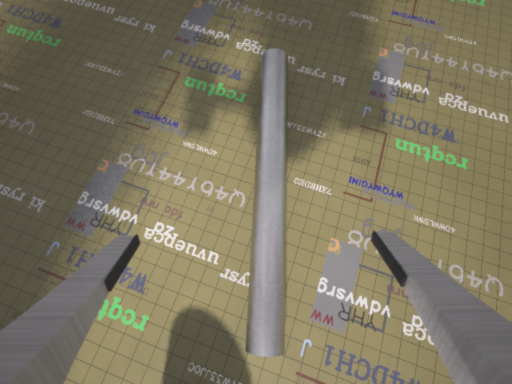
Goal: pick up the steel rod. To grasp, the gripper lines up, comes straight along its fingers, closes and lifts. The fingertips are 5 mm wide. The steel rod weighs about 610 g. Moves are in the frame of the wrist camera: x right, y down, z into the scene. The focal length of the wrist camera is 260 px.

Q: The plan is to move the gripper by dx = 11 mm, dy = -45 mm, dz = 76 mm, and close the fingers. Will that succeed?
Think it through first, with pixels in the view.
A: Open fingertips: [203, 156] and [340, 155]
Their height above the table: 9 mm
Way in: clear.
The fingers overlap it by 20 mm from their tips.
Width at the pads: 21 mm
Once gripped, the pads press on it about 5° from head-on.
Weight: about 610 g
Center of mass: [270, 178]
The pads can hold that.
Answer: Yes.

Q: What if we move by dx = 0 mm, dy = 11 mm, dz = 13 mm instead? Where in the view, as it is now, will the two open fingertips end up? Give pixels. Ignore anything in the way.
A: [151, 258] and [359, 255]

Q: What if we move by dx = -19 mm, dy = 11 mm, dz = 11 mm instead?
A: [109, 258] and [320, 255]

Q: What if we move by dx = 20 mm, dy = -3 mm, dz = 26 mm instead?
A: [201, 223] and [388, 220]

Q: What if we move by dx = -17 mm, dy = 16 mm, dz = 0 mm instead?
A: [98, 276] and [330, 272]

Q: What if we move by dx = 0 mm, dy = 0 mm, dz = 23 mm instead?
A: [159, 230] and [351, 228]

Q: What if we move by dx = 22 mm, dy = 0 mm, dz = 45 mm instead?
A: [211, 225] and [375, 222]
